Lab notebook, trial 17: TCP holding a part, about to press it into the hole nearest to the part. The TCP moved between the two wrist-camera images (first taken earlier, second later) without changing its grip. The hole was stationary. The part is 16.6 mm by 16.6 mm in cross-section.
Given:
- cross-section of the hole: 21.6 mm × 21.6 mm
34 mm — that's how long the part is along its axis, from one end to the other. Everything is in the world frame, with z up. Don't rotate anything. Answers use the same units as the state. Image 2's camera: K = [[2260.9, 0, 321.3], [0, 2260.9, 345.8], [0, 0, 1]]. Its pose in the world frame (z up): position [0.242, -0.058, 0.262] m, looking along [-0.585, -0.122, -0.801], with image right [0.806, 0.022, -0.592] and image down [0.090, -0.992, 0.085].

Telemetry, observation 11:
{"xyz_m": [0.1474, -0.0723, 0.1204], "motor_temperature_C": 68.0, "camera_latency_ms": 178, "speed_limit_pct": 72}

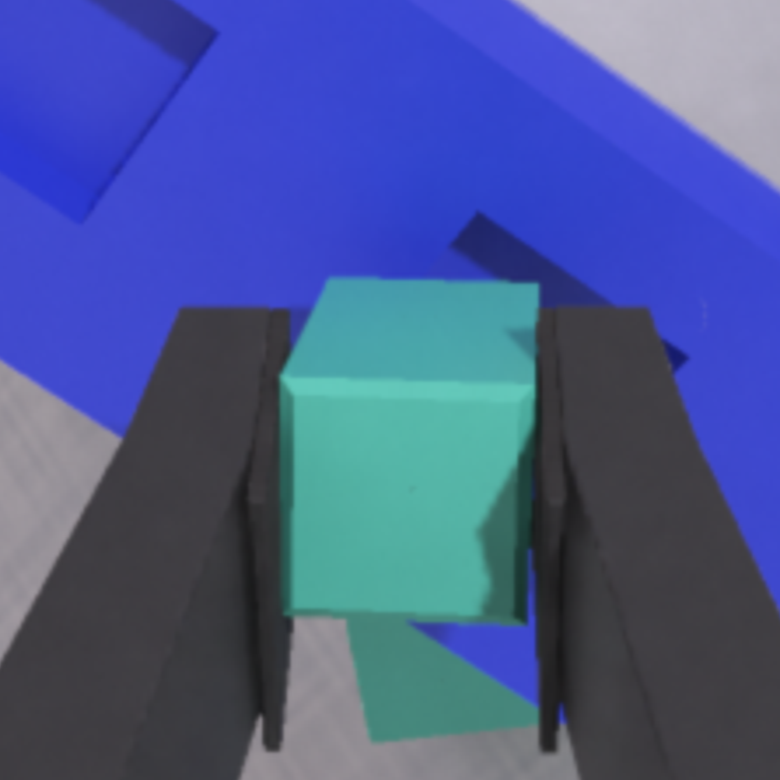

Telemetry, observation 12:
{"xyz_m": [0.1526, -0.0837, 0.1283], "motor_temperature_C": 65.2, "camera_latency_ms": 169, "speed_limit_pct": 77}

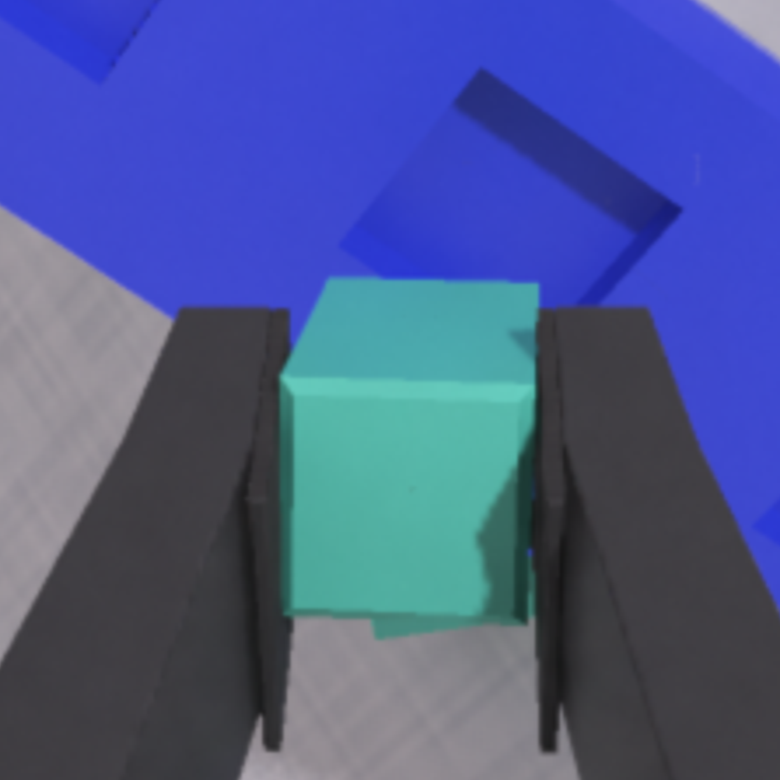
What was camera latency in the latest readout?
169 ms
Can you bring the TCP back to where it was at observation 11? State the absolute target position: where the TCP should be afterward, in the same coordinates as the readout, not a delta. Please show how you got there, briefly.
Now at [0.1526, -0.0837, 0.1283]
Move by [-0.0052, 0.0114, -0.0079]
x: 0.1526 - 0.0052 = 0.1474
y: -0.0837 + 0.0114 = -0.0723
z: 0.1283 - 0.0079 = 0.1204
So: [0.1474, -0.0723, 0.1204]
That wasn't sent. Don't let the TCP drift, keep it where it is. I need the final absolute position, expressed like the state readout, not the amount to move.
[0.1526, -0.0837, 0.1283]
